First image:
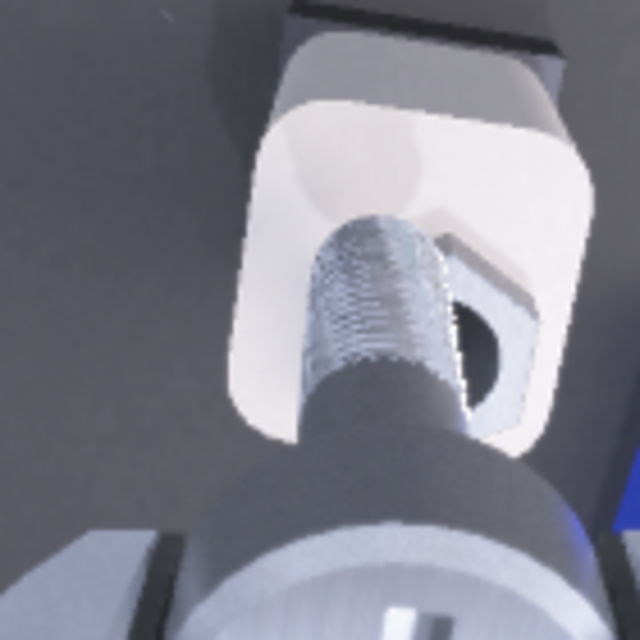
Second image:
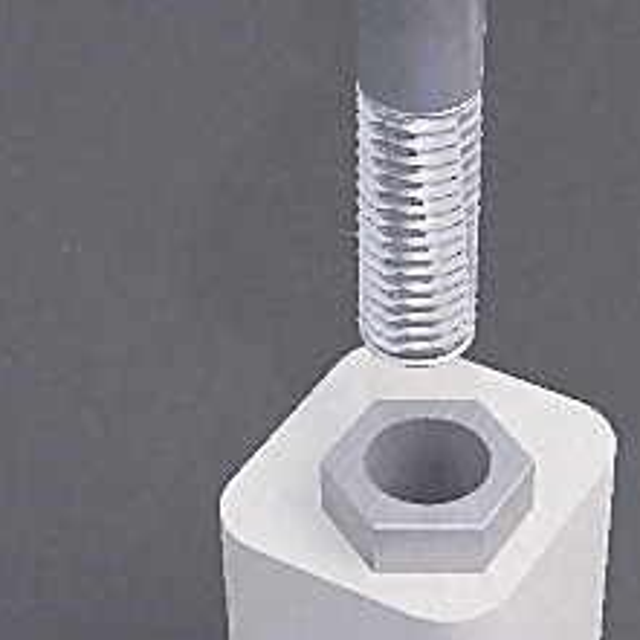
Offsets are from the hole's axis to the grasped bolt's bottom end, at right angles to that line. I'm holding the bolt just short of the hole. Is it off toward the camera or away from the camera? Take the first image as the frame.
It's off toward the camera.
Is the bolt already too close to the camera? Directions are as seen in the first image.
Yes
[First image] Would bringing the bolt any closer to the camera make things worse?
Yes
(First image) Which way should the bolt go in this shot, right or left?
It should go right.
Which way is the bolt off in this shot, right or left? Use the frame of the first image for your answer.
It's off to the left.
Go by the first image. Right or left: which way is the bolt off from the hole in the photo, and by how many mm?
Left, 7.9 mm
